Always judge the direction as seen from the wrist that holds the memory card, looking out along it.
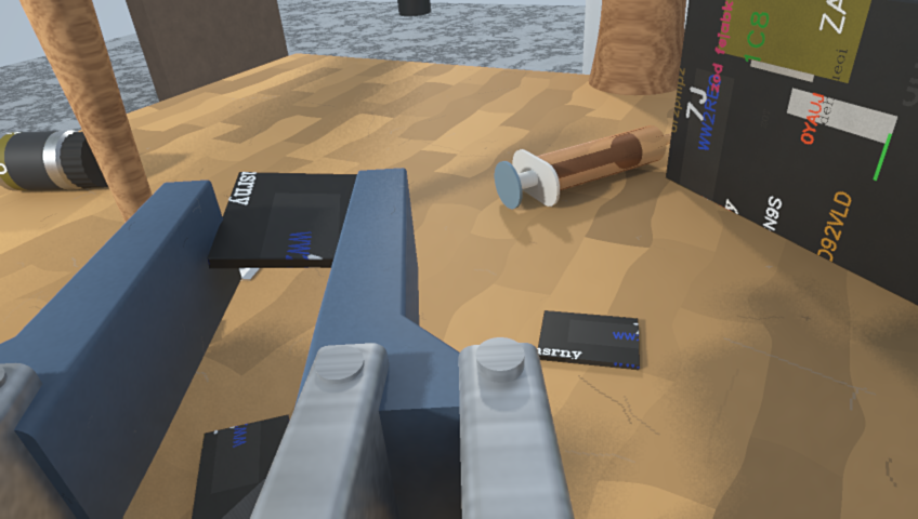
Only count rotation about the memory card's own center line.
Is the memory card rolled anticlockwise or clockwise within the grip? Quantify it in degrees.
Clockwise, 8.6°
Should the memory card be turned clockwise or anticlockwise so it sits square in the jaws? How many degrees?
Anticlockwise, 8.6°
